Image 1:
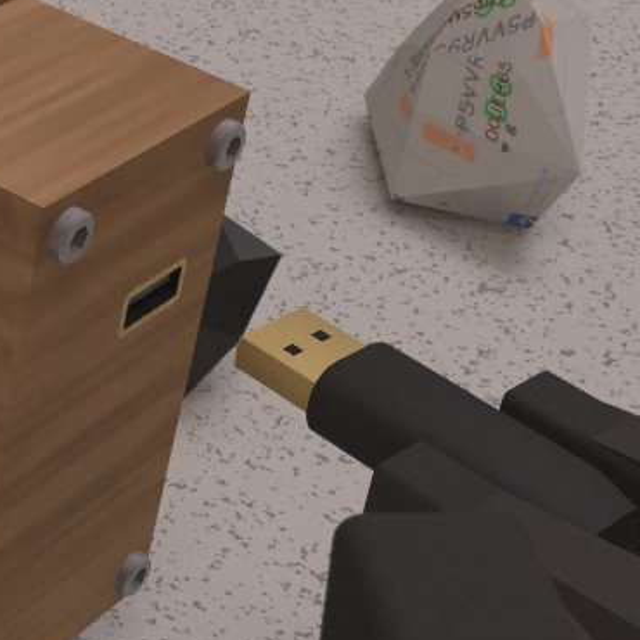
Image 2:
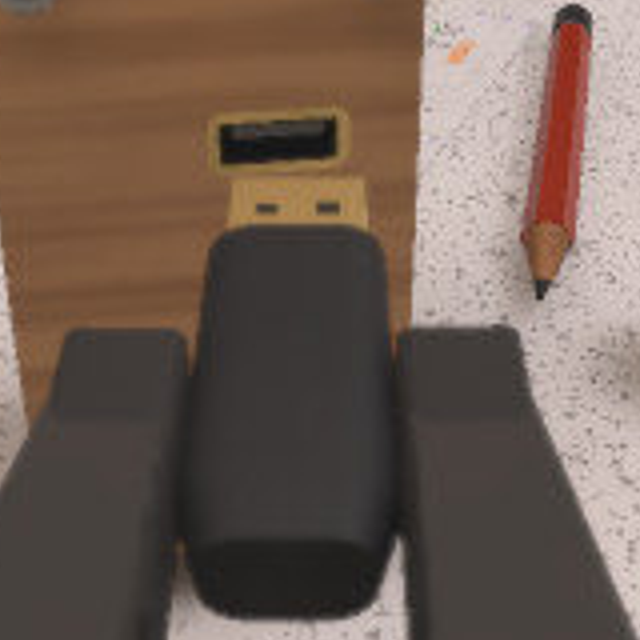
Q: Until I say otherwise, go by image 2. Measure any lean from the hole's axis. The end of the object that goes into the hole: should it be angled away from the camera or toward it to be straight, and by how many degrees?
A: Toward the camera, 2.5°
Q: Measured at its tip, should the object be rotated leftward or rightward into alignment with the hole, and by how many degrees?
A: Leftward, 8.7°
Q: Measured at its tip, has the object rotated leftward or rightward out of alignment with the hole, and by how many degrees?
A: Rightward, 8.7°
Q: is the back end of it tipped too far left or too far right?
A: left
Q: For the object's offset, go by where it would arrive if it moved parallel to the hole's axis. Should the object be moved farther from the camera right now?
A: Yes
